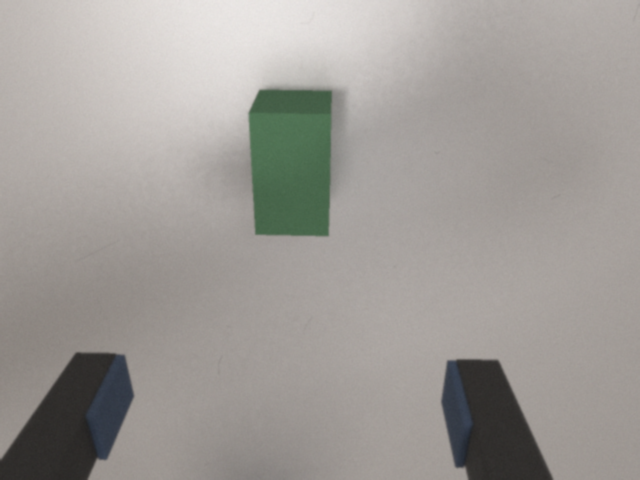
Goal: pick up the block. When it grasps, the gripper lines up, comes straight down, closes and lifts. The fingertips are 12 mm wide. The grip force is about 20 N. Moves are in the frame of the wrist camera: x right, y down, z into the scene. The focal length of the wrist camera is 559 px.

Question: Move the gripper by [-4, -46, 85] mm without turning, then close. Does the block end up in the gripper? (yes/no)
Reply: yes

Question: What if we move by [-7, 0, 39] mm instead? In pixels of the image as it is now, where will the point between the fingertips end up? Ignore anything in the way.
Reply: [270, 344]

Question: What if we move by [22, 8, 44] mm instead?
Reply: [370, 367]

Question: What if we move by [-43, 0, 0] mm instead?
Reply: [87, 377]

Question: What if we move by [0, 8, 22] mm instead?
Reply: [291, 385]
